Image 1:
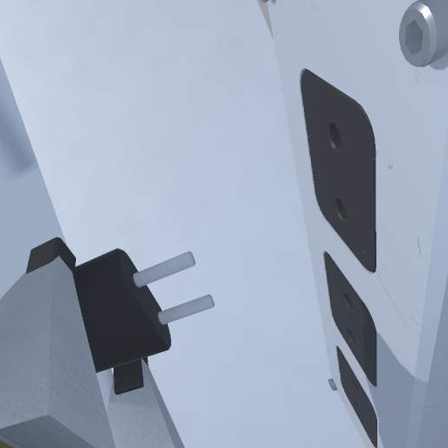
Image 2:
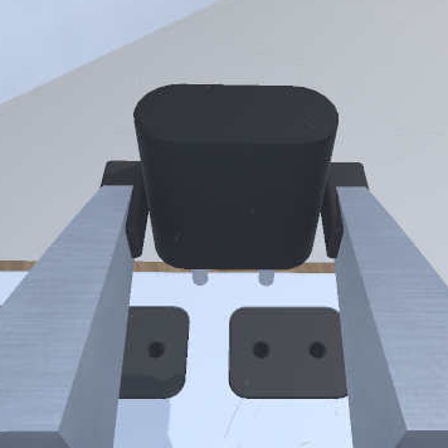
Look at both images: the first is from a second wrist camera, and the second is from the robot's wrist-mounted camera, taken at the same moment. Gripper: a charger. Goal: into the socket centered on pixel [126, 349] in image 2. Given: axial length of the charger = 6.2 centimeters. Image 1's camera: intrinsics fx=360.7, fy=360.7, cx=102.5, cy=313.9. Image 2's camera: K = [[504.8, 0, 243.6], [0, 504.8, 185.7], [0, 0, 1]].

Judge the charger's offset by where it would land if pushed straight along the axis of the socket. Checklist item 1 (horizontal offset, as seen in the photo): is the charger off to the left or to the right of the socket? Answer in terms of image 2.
Right
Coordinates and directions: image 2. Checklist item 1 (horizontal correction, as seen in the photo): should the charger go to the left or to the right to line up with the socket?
Left
